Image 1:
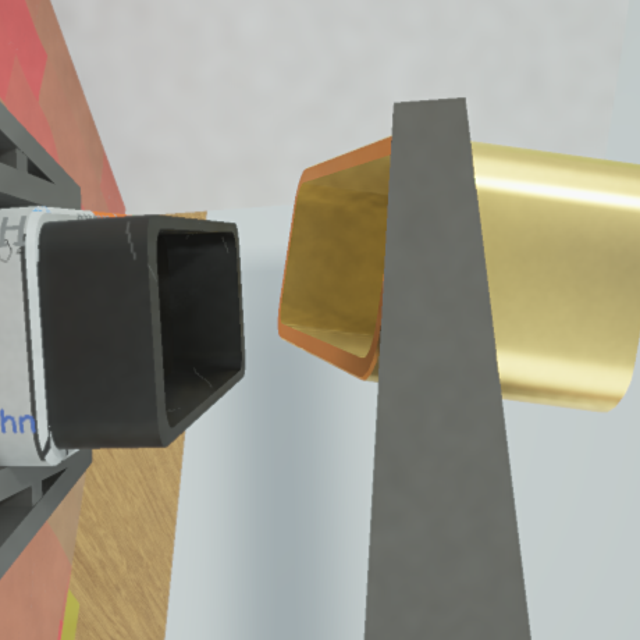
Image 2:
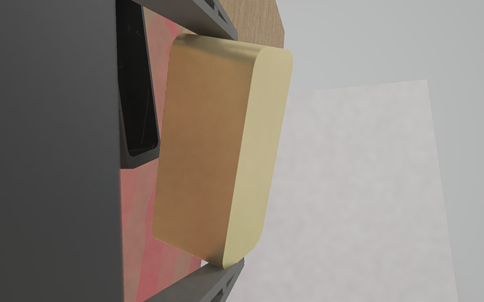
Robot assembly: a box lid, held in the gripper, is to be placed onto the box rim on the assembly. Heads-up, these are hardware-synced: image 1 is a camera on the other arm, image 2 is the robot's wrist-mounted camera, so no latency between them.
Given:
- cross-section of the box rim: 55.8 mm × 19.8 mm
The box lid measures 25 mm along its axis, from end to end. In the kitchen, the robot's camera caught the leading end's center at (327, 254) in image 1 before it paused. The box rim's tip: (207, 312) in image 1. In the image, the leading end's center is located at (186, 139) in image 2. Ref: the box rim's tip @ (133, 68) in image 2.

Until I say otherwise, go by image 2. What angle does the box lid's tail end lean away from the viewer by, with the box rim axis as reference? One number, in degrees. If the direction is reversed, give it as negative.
-11
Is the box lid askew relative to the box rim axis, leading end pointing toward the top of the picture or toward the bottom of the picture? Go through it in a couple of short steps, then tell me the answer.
Leading end at (186, 139)
20 mm back along its center line: (244, 156)
If it were straight, that would be at (250, 136)
The difference has a component of 18.3 px toward the bottom of the picture
At about 3.5 px/mm, that's 18.3 / 3.5 = 5.2 mm
Its tail end leans asin(5.2 / 20) = 15° that way, so its leading end points toward the top of the picture
Answer: up
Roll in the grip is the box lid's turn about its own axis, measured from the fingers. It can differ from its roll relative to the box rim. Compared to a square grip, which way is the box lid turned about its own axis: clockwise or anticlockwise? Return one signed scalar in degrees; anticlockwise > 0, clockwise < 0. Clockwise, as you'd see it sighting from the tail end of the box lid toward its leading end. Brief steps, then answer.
Across its leading end, its midline runs from (175, 230) to (198, 35)
Square in the fingers, that would run from (166, 234) to (207, 37)
So it's rolled about 9° anticlockwise
Answer: 9
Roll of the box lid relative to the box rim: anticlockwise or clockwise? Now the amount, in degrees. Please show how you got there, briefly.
Across its leading end, its midline runs from (175, 230) to (198, 35)
Matched to the box rim, that would run from (176, 229) to (198, 34)
So it's rolled about 1° clockwise
Answer: clockwise, 1 degree
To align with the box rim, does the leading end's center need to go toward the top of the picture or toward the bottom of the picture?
up
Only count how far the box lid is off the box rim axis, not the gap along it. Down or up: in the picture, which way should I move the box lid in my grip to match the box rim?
up
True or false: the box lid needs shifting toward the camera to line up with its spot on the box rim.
True
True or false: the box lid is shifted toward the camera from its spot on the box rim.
False
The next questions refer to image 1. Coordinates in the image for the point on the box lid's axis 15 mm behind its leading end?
(448, 271)
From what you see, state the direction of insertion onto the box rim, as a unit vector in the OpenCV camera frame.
[-0.97, 0.04, 0.25]
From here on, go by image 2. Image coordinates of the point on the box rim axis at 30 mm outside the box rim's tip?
(232, 58)
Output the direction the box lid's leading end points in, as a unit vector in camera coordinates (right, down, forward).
[-0.87, -0.26, 0.42]
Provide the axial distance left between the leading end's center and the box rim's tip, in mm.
11.5 mm
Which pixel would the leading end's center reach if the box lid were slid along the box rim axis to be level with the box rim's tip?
(152, 140)
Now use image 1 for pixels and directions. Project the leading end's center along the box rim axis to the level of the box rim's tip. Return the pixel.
(234, 260)
